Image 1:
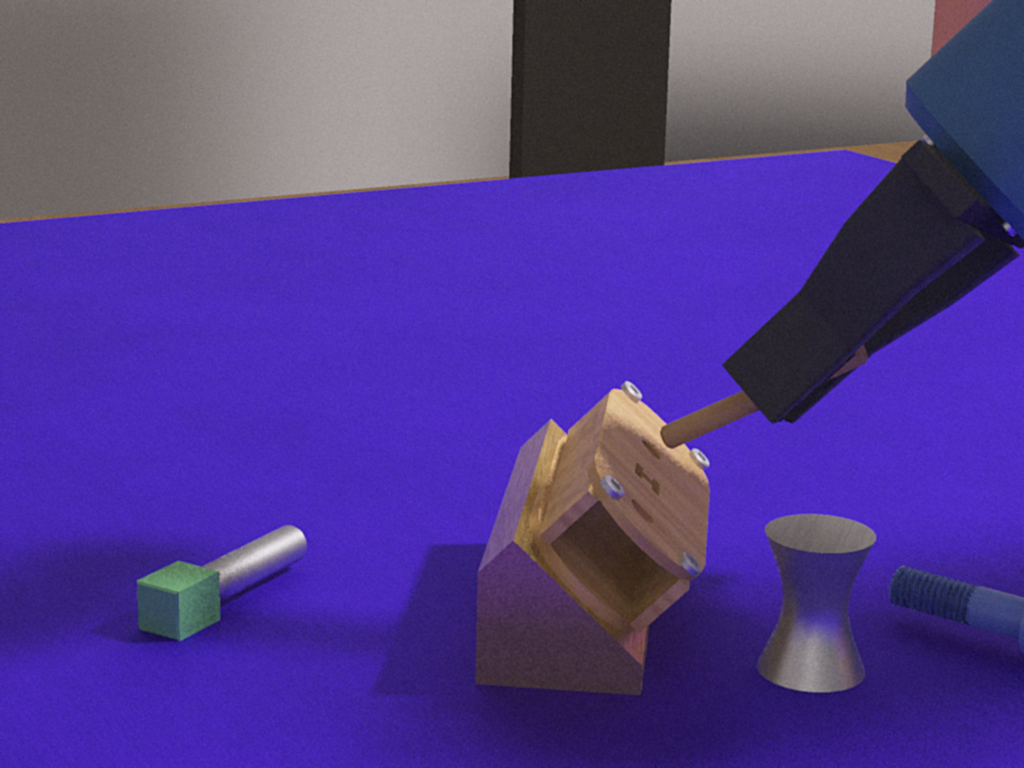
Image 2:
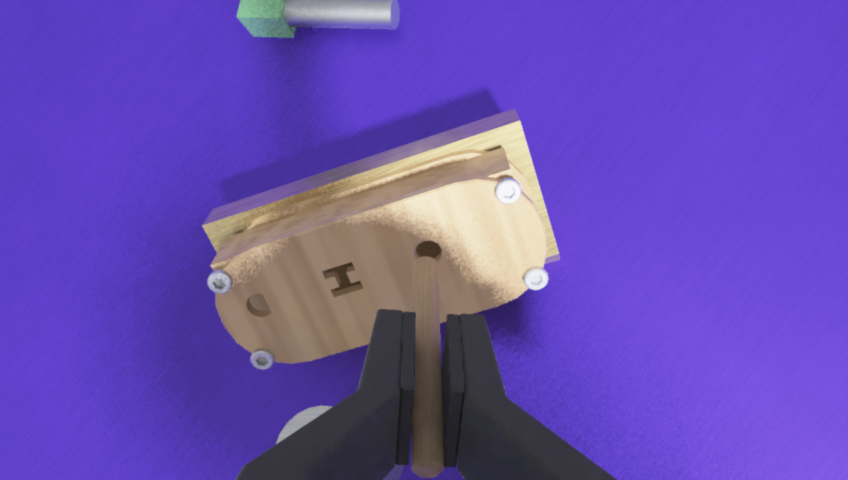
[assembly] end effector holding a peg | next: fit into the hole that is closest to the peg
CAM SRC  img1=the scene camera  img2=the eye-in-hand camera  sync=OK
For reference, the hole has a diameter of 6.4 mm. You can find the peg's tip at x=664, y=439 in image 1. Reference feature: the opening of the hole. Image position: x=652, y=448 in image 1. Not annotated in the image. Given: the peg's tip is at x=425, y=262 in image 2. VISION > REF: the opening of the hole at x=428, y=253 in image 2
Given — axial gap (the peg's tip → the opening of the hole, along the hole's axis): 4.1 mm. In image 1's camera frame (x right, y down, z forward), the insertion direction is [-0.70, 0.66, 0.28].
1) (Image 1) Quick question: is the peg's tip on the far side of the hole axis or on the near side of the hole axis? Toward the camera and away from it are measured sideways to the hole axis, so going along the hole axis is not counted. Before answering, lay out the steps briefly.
Image 1: tip at x=664, y=439, hole at x=652, y=448
Image 2: tip at x=425, y=262, hole at x=428, y=253
Let g be the gap along the axis, d the offset away from image 1's camera, and s the offset downward in image 1
s ≈ 0.2 mm
In image 1 it looks 3.8 mm out along the axis: 0.97 g + 0.25 d = 3.8
In image 2 it looks -0.9 mm across the axis (right is positive): 0.99 d + 0.12 s = -0.9
Solving: g = 4.2 mm, d = -0.9 mm
Answer: Near side
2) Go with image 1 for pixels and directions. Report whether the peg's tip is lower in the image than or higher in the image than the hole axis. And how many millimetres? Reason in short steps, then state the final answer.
Tip at x=664, y=439, hole at x=652, y=448
Gap along the axis ≈ 4.1 mm
Pushed straight in, it lands at x=652, y=450
Its miss has a component of 1.0 px toward the bottom of the picture
Scale that way ≈ 4.14 px/mm
Offset = 1.0 / 4.14 = 0.2 mm
Answer: 0.2 mm lower
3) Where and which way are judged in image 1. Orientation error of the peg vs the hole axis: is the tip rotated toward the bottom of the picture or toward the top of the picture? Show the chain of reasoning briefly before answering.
Tip at x=664, y=439
50 mm back along its center line: x=853, y=354
If it were straight, that would be at x=817, y=299
The difference has a component of 64.8 px toward the bottom of the picture
At about 4.28 px/mm, that's 64.8 / 4.28 = 15.1 mm
Its back end leans asin(15.1 / 50) = 18° that way, so its tip points toward the top of the picture
Answer: Up
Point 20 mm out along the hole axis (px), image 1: x=711, y=394
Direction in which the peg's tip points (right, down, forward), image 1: [-0.86, 0.40, 0.32]
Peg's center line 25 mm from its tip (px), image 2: x=426, y=348
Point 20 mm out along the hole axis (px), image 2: x=429, y=296
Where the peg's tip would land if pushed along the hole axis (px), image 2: x=425, y=254
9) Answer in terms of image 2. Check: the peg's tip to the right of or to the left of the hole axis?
Left
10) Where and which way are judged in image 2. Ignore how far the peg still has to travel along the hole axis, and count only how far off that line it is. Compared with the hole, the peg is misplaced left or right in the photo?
Left
